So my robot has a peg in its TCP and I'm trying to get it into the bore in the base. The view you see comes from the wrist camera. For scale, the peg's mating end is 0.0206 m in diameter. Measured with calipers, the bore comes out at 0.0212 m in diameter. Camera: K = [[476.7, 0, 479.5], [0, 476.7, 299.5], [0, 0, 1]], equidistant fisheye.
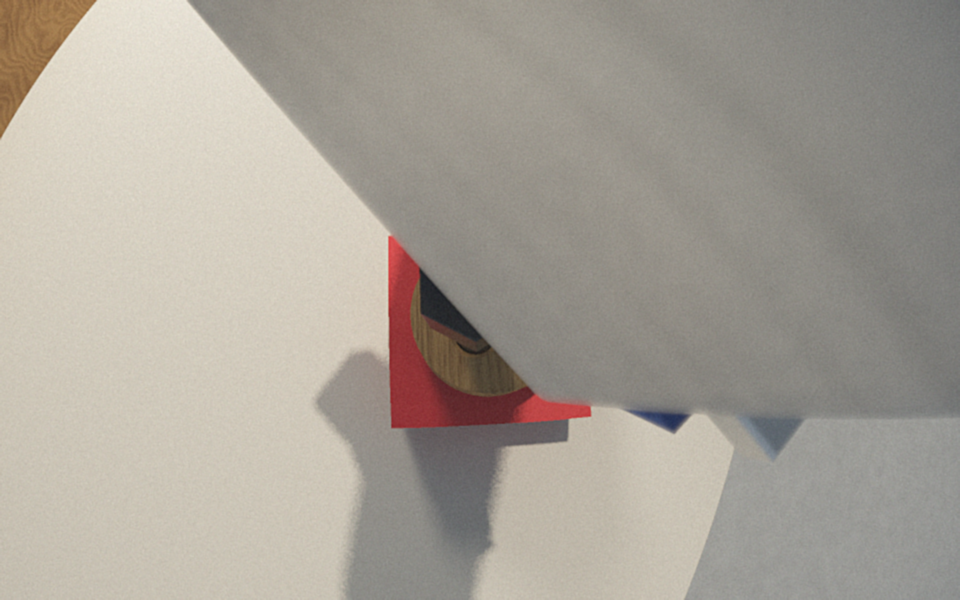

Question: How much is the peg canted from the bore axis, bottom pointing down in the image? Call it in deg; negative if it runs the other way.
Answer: -3
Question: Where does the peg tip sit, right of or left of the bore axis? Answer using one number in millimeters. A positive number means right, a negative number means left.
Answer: -0.1
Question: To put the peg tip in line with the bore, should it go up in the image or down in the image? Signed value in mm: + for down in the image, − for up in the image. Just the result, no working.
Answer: 0.0
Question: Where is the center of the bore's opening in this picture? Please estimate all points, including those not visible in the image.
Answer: (475, 333)
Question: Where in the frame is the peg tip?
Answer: (475, 330)
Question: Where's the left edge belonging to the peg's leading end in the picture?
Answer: (455, 330)
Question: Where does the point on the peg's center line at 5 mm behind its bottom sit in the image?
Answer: (475, 329)
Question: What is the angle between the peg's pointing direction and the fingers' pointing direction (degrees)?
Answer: 0
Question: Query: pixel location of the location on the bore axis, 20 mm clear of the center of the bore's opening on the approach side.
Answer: (477, 326)
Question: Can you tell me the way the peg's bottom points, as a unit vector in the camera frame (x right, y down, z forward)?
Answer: [0.00, 0.20, 0.98]
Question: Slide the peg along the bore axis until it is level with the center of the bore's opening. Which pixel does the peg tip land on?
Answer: (475, 333)
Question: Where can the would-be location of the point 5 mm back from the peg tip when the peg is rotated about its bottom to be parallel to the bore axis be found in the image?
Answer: (476, 329)
